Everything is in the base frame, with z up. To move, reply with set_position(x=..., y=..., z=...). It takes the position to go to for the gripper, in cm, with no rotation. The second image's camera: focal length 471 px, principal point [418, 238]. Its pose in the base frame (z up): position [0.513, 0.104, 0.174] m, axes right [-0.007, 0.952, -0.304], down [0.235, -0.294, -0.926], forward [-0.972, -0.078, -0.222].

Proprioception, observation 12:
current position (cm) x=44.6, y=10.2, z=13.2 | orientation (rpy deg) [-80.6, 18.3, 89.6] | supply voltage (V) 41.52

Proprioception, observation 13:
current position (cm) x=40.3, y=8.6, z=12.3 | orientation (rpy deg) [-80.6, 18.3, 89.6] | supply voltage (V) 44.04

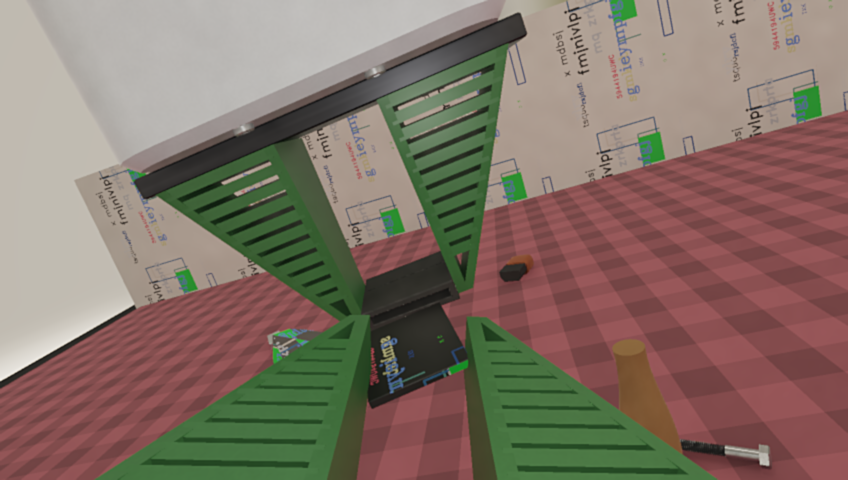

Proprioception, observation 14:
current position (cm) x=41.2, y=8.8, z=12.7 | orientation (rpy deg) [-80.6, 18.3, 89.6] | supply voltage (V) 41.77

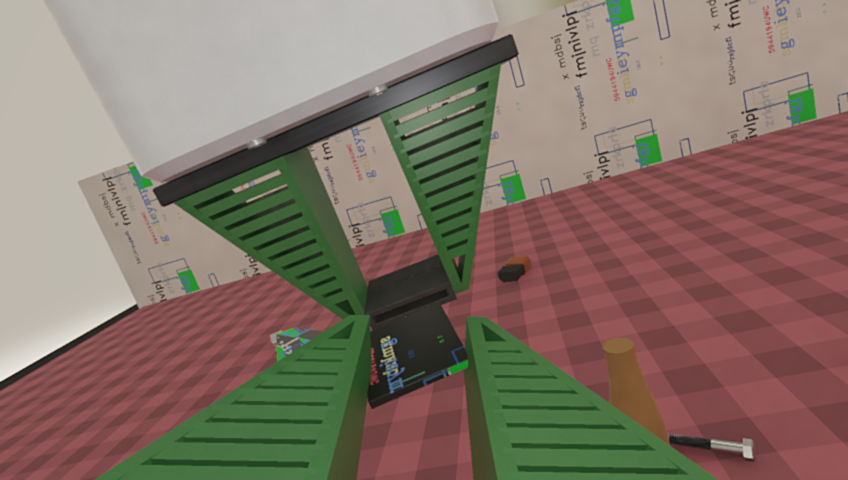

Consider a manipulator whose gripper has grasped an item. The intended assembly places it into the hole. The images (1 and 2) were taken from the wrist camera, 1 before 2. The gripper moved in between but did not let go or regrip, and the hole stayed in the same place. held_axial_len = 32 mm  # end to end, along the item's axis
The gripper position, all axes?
x=41.2, y=8.8, z=12.7

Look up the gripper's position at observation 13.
x=40.3, y=8.6, z=12.3

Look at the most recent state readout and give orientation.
[-80.6, 18.3, 89.6]
